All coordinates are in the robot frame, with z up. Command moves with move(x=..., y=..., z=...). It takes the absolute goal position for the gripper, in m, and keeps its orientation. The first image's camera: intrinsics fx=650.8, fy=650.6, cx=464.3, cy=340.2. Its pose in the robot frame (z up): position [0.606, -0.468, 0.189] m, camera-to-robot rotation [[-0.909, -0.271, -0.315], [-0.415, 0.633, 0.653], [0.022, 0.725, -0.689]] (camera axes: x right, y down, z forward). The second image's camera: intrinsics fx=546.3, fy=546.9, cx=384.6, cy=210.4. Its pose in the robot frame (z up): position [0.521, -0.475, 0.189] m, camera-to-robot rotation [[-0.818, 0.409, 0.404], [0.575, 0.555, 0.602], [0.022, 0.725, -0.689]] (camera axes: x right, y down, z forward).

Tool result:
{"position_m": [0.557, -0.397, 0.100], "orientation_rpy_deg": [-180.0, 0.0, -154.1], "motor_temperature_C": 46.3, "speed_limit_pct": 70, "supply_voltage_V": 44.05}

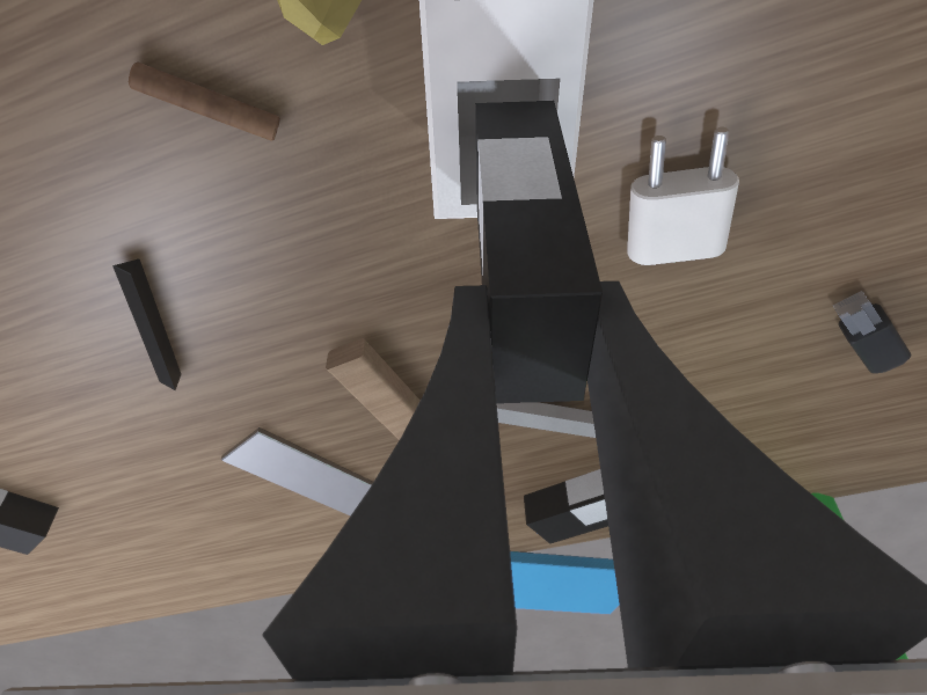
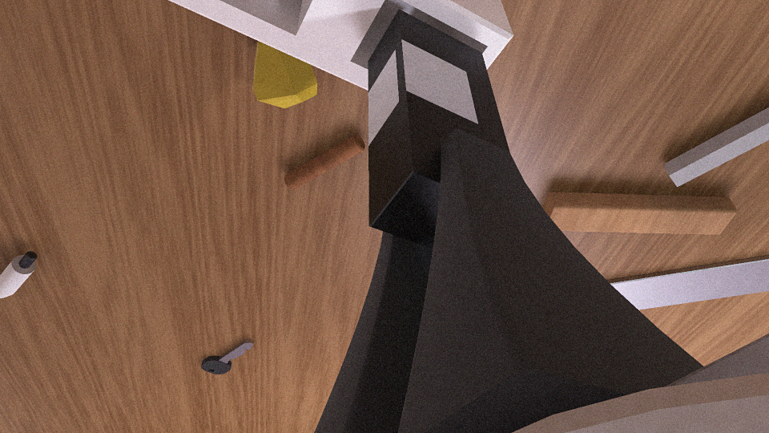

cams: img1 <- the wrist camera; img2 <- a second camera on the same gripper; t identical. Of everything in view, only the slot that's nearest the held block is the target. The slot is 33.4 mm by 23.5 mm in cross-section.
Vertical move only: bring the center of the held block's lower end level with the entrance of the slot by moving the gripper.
move(x=0.557, y=-0.397, z=0.098)

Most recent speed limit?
70%
